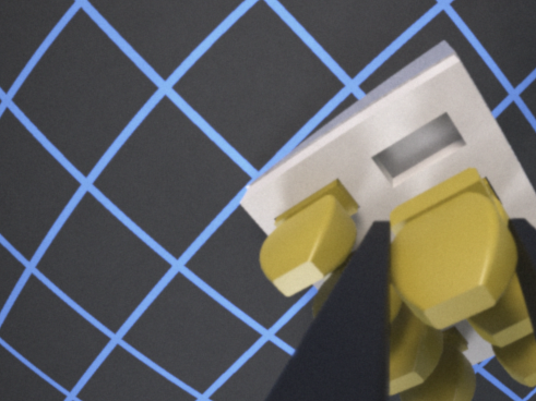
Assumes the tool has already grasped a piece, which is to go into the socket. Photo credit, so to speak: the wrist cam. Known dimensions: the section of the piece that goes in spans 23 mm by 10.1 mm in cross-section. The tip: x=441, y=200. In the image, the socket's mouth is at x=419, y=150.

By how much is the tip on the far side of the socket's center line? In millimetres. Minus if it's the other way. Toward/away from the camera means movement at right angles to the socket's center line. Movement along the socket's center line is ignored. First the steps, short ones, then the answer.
Tip at x=441, y=200, socket at x=419, y=150
Gap along the axis ≈ 17.8 mm
Pushed straight in, it lands at x=434, y=171
Its miss has a component of 23.2 px away from the camera
Scale that way ≈ 3.34 px/mm
Offset = 23.2 / 3.34 = 6.9 mm
Final answer: 6.9
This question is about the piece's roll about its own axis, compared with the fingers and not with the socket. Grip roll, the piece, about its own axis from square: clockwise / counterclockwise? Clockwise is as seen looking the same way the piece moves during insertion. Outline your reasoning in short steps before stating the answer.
Across its tip, its midline runs from x=406, y=219 to x=477, y=181
Square in the fingers, that would run from x=400, y=201 to x=481, y=200
So it's rolled about 31° counterclockwise
Final answer: Counterclockwise
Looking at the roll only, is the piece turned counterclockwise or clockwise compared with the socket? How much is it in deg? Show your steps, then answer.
Across its tip, its midline runs from x=406, y=219 to x=477, y=181
Matched to the socket, that would run from x=406, y=219 to x=476, y=181
So it's rolled about 1° clockwise
Final answer: Clockwise, 1°
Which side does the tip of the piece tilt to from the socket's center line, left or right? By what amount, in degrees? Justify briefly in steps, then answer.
Tip at x=441, y=200
30 mm back along its center line: x=454, y=278
If it were straight, that would be at x=457, y=275
The difference has a component of 3.6 px left
At about 5.36 px/mm, that's 3.6 / 5.36 = 0.7 mm
Its tail end leans asin(0.7 / 30) = 1° that way, so its tip points right
Final answer: Right, 1°
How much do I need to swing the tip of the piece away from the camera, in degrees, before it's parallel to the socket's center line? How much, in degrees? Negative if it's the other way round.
1
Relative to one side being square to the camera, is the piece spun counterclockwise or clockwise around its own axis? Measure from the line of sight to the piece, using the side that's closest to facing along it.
Counterclockwise
